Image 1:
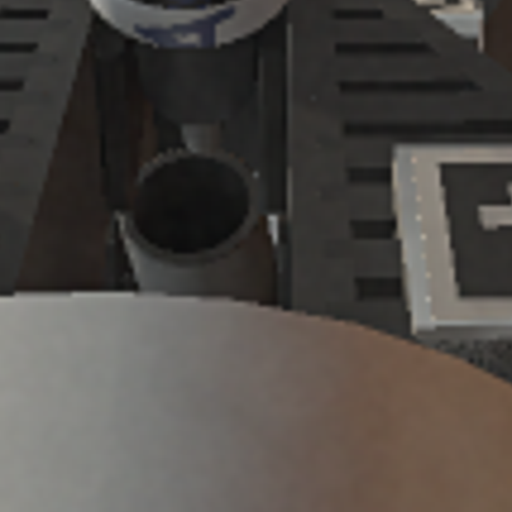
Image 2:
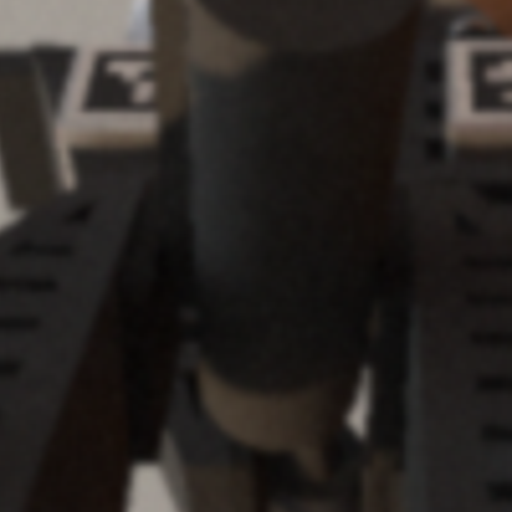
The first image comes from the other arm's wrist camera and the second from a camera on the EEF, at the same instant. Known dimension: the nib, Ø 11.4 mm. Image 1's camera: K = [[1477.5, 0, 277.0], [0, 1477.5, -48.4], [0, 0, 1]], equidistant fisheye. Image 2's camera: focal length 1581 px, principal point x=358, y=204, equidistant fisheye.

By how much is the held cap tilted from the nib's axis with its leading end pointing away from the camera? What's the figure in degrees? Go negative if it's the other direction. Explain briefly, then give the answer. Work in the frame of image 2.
If it were straight, the held cap would be seen about 22° from end-on
It's seen about 26° from end-on
Its back end leans 26 - 22 = 4° away from the camera, so its leading end points toward the camera
=> -4

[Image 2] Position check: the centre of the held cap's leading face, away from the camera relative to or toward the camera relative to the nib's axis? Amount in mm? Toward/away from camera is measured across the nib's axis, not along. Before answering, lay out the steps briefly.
Leading end at x=281, y=377, nib at x=308, y=422
Gap along the axis ≈ 11.7 mm
Pushed straight on, it lands at x=290, y=420
Its miss has a component of 5.5 px away from the camera
Scale that way ≈ 9.62 px/mm
Offset = 5.5 / 9.62 = 0.6 mm
=> away, 0.6 mm

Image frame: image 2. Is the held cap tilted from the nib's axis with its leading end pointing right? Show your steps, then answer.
Leading end at x=281, y=377
50 mm back along its center line: x=301, y=29
If it were straight, that would be at x=219, y=90
The difference has a component of 92.8 px right
At about 15.79 px/mm, that's 92.8 / 15.79 = 5.9 mm
Its back end leans asin(5.9 / 50) = 7° that way, so its leading end points left
=> no
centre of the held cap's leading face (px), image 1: x=190, y=203
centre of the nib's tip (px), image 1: x=203, y=139
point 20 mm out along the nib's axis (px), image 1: x=211, y=242
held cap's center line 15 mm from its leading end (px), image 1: x=210, y=284
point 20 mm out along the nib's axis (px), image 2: x=294, y=345
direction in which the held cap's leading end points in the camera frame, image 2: [-0.07, 0.54, 0.84]
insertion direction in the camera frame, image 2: [0.03, 0.46, 0.89]
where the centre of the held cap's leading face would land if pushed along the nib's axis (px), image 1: x=184, y=141
